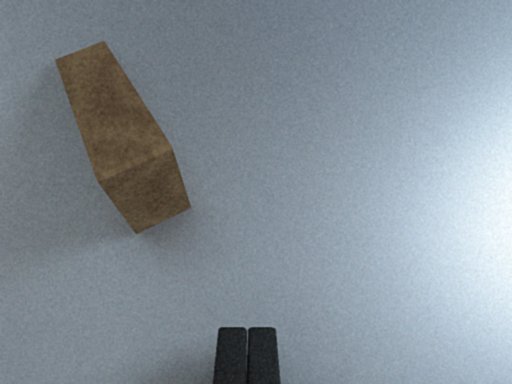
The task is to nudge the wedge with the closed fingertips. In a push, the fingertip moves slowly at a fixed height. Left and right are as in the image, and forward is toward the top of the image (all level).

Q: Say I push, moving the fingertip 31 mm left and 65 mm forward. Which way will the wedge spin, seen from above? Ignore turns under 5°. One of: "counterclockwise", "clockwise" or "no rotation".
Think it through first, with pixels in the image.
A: The push goes from (246, 350) to (168, 172).
In the image, it goes mostly up.
The center of mass is at (121, 135). Projected to the push's height, it's at (128, 147).
The push's line passes right of the center of mass.
Pushing up, right of the center of mass, turns it counterclockwise.
Answer: counterclockwise
